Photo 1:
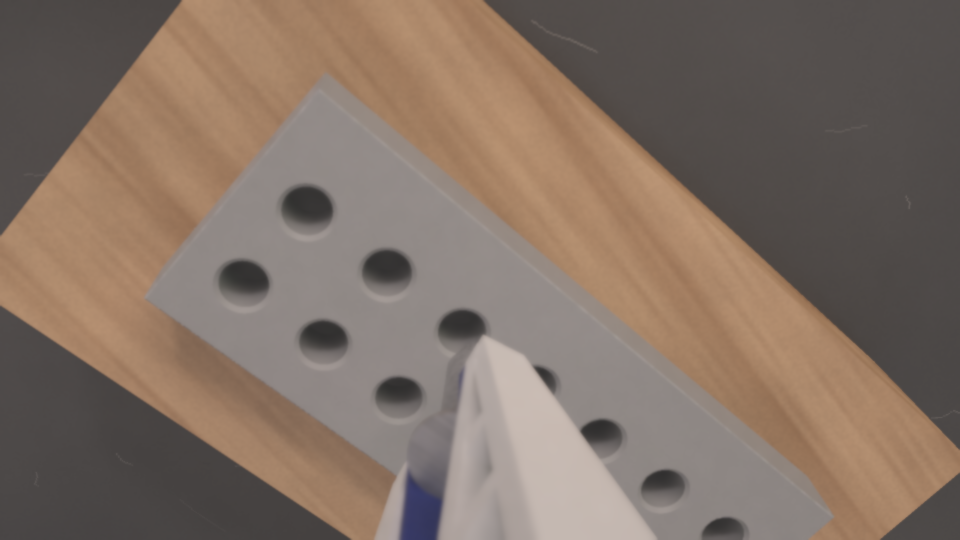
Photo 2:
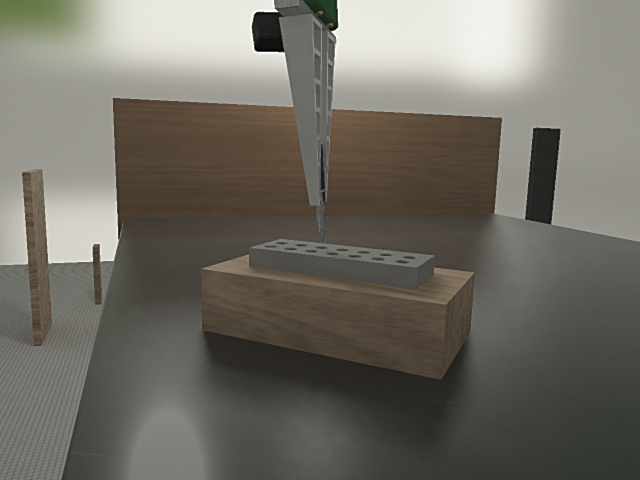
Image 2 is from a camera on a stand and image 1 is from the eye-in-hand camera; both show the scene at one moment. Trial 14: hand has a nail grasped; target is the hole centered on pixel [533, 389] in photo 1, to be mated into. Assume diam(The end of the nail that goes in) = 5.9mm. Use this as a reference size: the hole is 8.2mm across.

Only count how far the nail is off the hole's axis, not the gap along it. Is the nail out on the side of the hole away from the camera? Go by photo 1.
No
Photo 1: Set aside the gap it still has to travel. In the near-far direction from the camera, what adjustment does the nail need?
Move it farther from the camera.
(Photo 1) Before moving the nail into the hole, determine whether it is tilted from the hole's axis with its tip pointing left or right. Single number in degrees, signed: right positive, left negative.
5
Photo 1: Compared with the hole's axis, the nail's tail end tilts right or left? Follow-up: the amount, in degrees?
Left, 5 degrees
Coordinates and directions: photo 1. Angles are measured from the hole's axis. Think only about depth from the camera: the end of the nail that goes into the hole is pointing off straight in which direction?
Away from the camera
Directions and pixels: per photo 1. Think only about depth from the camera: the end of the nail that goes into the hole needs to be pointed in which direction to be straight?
Toward the camera
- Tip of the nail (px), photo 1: (468, 347)
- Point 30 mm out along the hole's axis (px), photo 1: (558, 490)
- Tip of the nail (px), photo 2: (322, 241)
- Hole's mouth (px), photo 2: (342, 249)
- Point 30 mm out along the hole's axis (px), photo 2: (343, 207)
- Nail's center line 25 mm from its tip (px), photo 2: (319, 206)
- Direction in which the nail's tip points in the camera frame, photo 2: [0.09, 0.99, 0.13]
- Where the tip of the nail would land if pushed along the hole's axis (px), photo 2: (322, 247)
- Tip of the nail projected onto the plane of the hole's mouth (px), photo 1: (466, 334)
